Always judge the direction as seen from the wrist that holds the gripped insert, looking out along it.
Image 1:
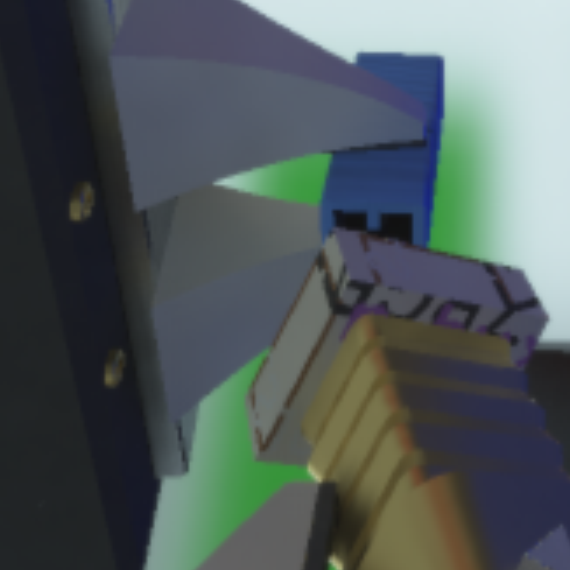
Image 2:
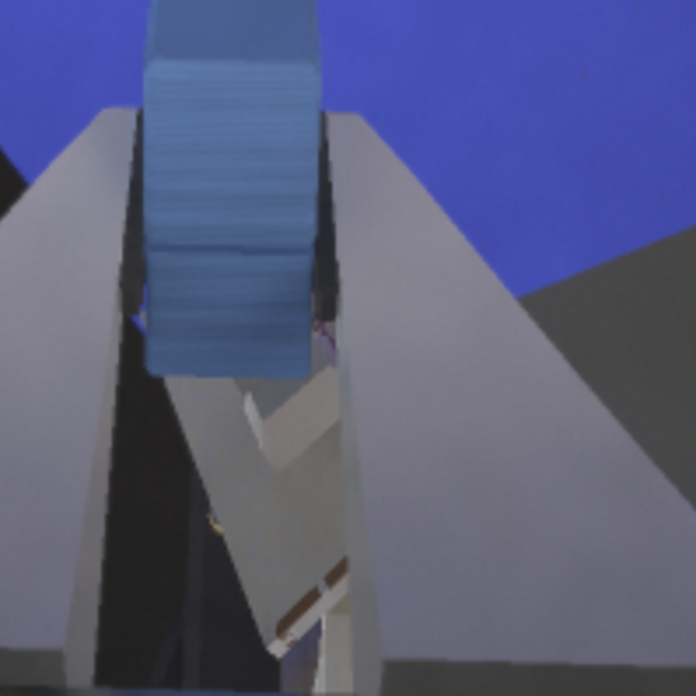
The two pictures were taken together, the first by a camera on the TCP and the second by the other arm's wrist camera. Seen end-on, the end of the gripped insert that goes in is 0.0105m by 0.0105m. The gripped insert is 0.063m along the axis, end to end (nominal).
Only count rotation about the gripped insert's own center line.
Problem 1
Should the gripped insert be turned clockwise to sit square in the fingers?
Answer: No
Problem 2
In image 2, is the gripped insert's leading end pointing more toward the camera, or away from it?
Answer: Toward
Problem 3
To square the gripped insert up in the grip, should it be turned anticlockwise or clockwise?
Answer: Anticlockwise
